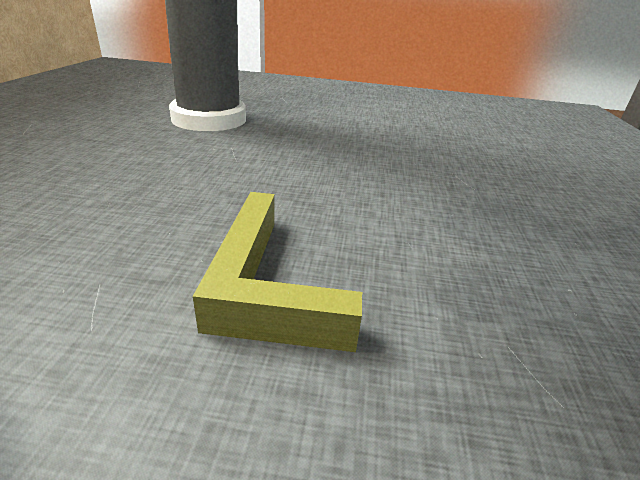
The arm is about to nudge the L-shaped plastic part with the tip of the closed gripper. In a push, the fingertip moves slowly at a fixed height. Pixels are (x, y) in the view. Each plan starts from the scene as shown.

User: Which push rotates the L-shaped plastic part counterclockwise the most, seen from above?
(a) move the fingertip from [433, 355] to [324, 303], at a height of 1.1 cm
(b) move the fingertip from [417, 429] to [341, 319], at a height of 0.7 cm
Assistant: (b)

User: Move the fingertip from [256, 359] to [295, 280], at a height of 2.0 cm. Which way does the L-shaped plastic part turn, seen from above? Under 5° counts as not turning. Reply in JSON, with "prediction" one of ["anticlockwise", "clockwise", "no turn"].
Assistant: {"prediction": "anticlockwise"}

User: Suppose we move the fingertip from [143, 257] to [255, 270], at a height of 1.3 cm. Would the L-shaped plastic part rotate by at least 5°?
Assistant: No.

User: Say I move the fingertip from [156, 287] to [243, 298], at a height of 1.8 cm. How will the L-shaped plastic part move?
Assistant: It slides, and turns counterclockwise by about 25° (seen from above).

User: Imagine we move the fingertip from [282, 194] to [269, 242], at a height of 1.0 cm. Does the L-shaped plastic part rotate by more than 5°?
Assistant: No.
